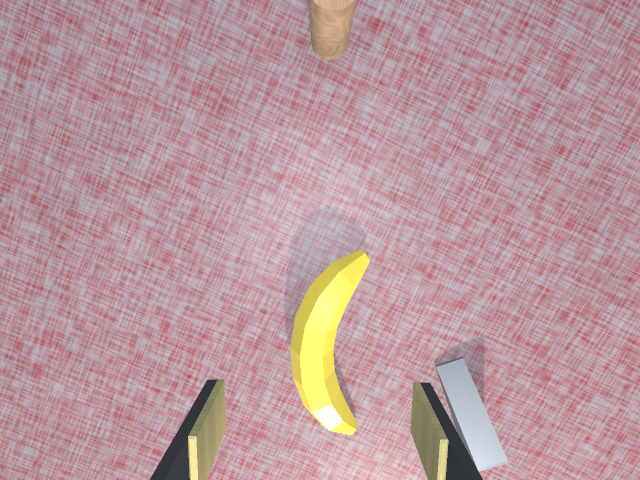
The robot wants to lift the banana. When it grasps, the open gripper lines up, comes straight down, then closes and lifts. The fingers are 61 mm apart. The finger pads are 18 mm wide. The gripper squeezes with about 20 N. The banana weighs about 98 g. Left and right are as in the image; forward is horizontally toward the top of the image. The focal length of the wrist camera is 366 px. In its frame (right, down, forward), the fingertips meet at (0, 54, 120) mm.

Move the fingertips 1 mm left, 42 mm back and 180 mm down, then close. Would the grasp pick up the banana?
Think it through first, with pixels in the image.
Open fingertips: (282, 320) and (355, 321)
Their height above the table: 4 mm
Way in: clear.
The fingers overlap it by 27 mm from their tips.
Width at the pads: 39 mm
Once gripped, the pads press on it about 5° from head-on.
Weight: about 98 g
Center of mass: (323, 347), 21 mm horizontally from the middle of where it's gripped
The pads can hold that.
Answer: Yes

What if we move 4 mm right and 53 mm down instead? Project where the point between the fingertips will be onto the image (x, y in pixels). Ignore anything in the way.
(327, 337)

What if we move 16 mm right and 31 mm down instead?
(357, 359)
